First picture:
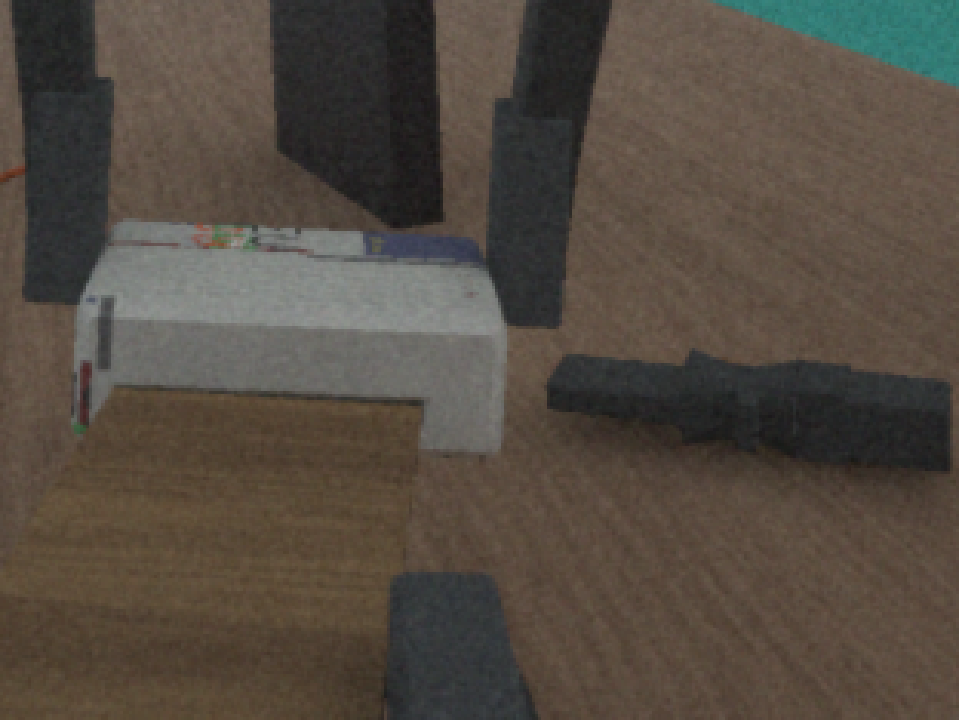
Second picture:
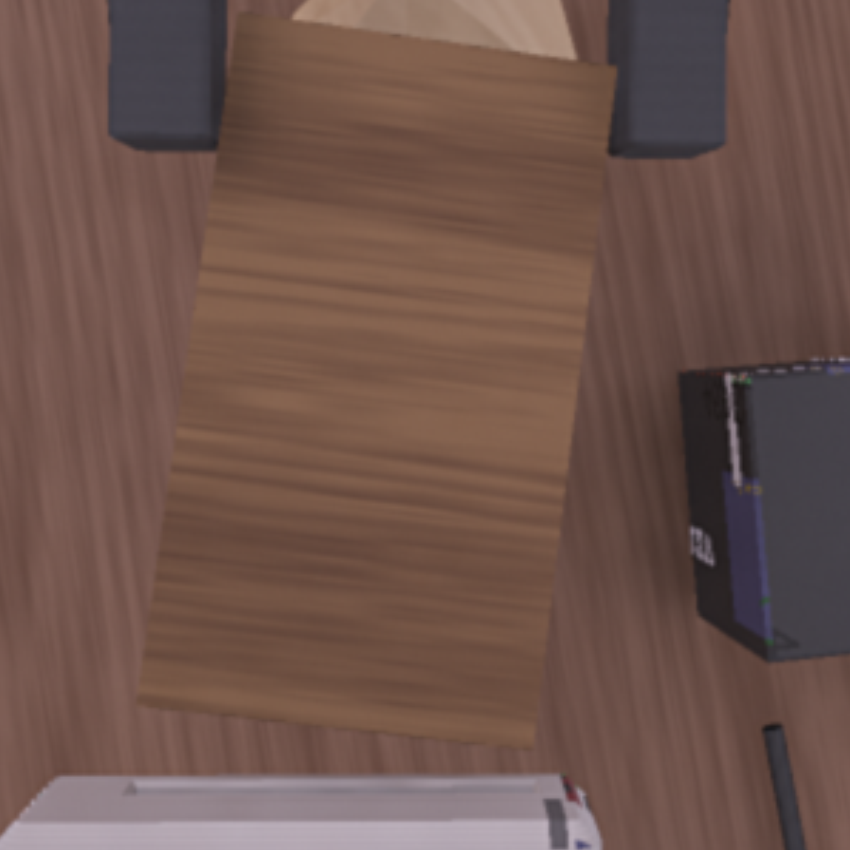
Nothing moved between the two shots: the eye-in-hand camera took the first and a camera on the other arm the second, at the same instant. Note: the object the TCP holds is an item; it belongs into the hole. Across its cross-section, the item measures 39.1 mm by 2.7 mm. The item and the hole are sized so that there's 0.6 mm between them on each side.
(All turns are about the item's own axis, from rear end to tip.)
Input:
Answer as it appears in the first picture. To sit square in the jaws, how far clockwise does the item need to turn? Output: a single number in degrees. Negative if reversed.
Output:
0

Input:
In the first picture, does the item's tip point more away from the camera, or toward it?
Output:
away
